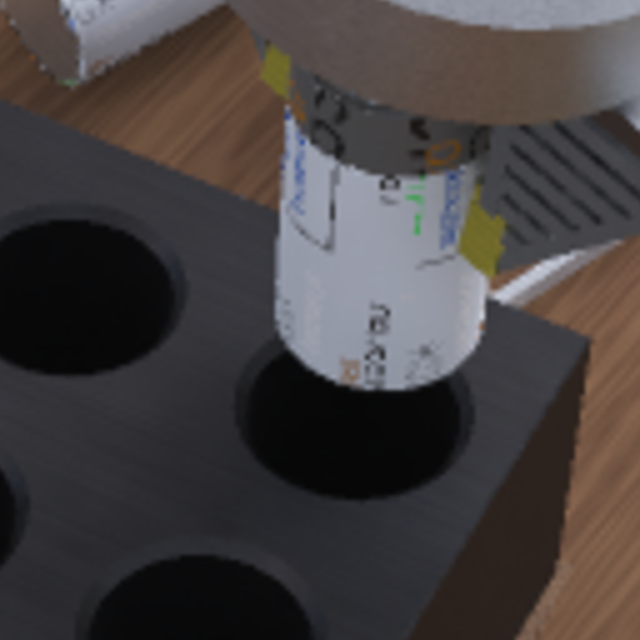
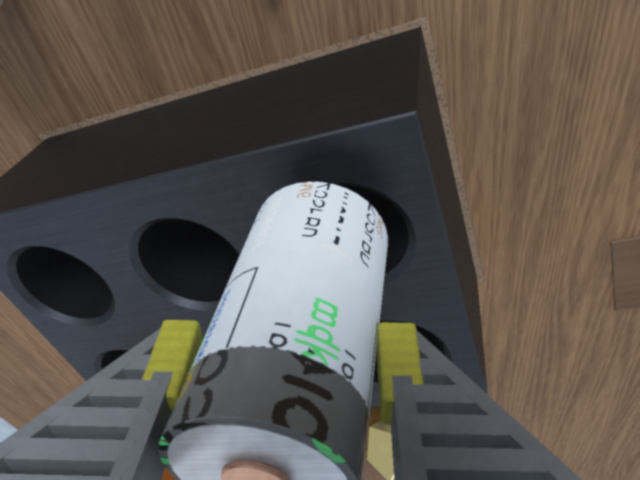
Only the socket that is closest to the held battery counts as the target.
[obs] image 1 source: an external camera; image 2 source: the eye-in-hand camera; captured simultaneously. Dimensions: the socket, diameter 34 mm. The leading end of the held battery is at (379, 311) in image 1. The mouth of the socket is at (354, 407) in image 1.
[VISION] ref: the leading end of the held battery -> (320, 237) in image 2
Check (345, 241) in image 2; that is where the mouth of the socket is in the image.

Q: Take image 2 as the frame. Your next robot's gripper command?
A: Move the held battery 6.6 mm right and 8.6 mm away from the camera. Then guide it straight in.

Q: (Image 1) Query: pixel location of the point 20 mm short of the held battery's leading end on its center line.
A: (386, 225)

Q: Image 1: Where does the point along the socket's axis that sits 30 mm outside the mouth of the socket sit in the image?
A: (365, 279)

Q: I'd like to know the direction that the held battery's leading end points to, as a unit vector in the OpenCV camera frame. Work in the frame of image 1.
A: [-0.05, 0.70, 0.71]

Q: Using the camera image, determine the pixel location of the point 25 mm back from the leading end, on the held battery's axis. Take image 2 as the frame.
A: (301, 311)

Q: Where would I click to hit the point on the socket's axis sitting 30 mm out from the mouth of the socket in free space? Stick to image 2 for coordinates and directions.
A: (329, 322)

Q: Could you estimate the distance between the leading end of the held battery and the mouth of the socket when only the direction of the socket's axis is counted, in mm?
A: 11.1

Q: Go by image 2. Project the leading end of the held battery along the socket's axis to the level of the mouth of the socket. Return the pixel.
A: (327, 211)

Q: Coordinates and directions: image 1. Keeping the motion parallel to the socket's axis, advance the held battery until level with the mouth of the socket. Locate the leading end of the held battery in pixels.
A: (374, 358)

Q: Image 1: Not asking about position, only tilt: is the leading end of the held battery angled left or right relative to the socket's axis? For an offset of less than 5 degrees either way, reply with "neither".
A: neither
